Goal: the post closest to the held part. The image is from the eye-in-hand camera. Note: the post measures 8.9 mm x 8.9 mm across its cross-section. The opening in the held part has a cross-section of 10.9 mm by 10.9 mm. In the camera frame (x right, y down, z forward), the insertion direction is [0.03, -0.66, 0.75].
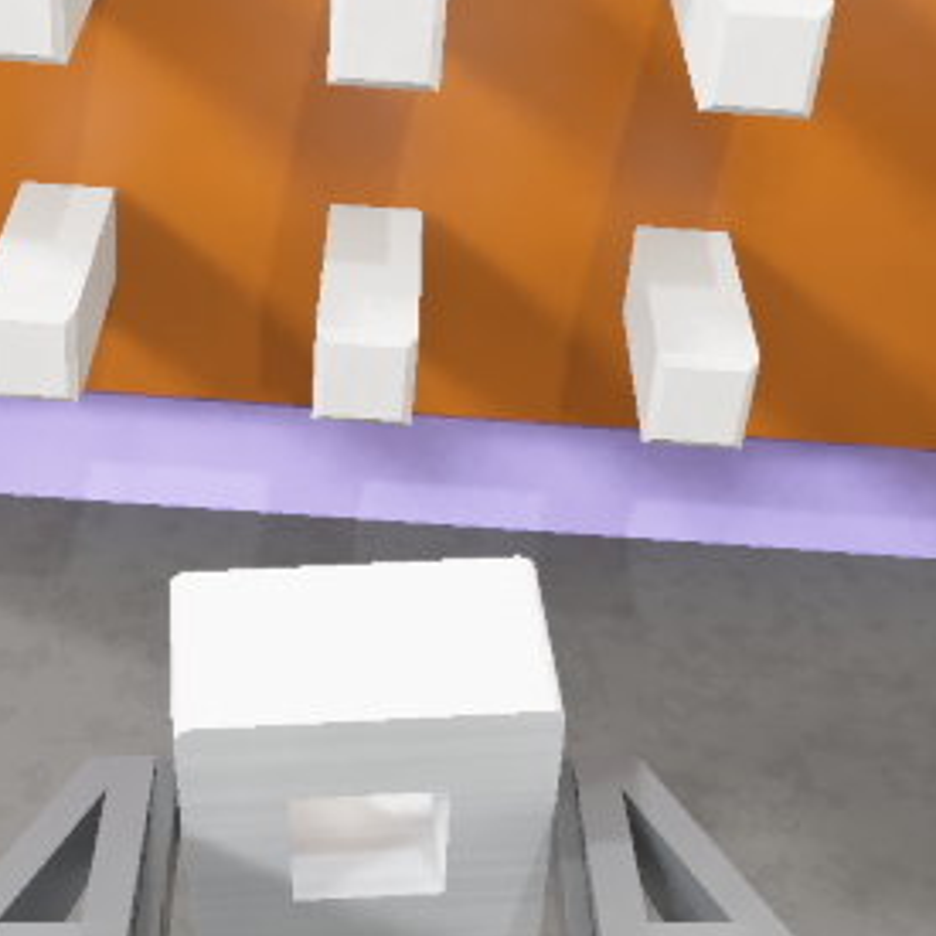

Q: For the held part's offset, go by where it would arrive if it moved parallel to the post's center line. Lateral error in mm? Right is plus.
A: 1 mm

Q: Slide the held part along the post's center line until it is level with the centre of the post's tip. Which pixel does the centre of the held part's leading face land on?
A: (368, 435)

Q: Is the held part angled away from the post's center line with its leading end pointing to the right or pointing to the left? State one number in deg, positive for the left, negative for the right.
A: +7

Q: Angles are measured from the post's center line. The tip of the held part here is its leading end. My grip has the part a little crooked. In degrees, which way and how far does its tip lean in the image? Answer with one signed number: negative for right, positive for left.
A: 7°

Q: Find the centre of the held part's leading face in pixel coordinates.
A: (352, 692)

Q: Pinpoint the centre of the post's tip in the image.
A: (364, 382)

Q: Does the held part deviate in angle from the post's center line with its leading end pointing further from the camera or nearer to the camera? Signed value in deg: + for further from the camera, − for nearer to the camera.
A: -9

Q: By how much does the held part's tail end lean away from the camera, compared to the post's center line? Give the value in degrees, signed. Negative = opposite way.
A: +9

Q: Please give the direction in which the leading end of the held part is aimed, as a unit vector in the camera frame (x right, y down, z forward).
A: [-0.08, -0.77, 0.64]

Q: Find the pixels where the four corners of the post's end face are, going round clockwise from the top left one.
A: (325, 342), (407, 348), (401, 420), (322, 415)

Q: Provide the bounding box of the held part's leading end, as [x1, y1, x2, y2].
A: [168, 553, 535, 814]

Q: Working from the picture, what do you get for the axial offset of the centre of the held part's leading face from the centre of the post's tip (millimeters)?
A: 39 mm

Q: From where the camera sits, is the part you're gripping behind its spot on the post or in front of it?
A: Behind

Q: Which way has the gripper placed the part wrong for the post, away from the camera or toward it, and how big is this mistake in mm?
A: Away from the camera, 5 mm.

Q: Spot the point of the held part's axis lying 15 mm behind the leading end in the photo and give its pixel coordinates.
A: (368, 844)

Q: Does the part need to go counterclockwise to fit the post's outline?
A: No
